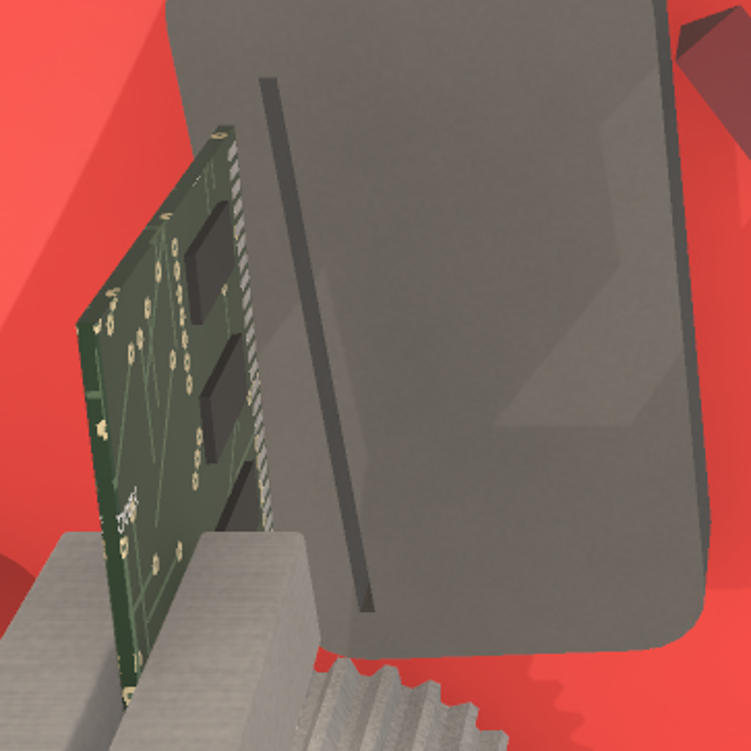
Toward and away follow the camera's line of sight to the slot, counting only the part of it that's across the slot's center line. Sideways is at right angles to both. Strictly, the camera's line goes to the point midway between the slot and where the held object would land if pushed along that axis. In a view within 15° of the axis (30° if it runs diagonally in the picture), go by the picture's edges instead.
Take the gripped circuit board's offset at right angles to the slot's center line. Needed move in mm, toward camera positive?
2 mm
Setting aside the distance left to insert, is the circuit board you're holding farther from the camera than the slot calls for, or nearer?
Farther
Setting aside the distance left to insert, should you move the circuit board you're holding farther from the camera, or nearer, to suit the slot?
Nearer
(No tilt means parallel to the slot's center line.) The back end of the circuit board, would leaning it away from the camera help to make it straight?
Yes
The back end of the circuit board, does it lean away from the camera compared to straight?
No
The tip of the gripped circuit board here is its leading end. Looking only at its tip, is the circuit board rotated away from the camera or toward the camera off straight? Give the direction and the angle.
Away from the camera, 11°
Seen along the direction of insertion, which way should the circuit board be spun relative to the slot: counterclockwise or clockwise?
It should be spun counterclockwise.
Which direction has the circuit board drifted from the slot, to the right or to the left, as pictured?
It has drifted to the left.
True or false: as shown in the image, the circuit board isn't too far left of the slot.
False
